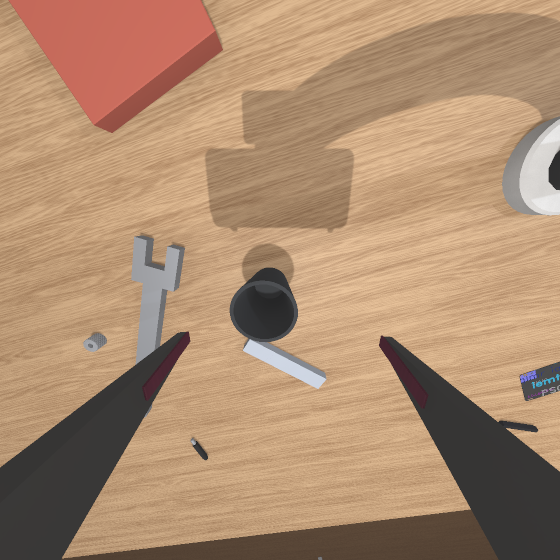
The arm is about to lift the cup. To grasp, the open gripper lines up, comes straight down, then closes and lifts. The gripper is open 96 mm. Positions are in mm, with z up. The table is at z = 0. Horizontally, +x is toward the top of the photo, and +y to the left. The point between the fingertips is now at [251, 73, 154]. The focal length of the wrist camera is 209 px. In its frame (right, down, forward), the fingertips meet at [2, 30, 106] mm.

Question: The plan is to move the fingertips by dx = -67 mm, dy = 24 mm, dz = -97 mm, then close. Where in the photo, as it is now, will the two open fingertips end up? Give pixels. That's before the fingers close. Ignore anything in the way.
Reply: [215, 338] and [307, 340]

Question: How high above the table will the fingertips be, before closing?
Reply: 57 mm

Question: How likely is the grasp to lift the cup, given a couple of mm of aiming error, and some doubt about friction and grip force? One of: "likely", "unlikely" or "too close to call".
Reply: unlikely

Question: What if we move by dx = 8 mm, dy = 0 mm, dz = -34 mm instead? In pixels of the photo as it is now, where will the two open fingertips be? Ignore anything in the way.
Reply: [211, 296] and [358, 298]

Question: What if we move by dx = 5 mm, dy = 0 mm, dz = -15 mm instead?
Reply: [200, 314] and [369, 317]
